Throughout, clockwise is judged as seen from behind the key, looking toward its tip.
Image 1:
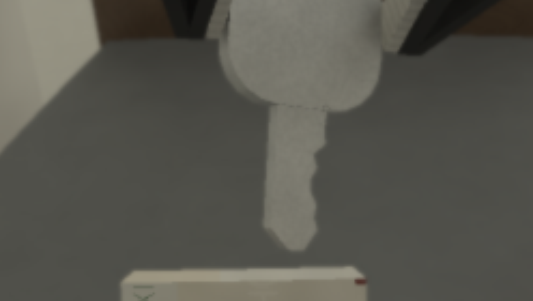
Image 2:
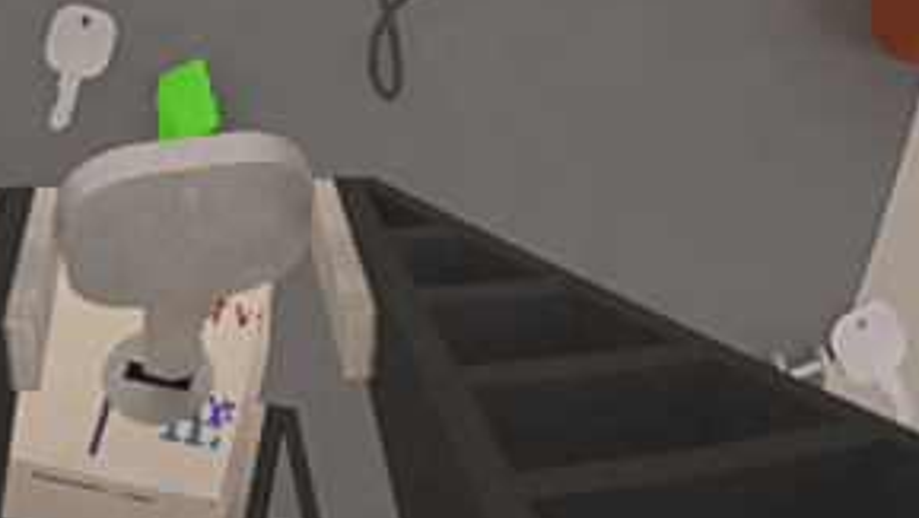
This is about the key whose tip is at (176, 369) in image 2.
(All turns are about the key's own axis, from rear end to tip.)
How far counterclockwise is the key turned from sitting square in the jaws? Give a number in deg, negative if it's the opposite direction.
9

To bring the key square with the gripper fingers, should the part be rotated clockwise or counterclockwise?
Clockwise
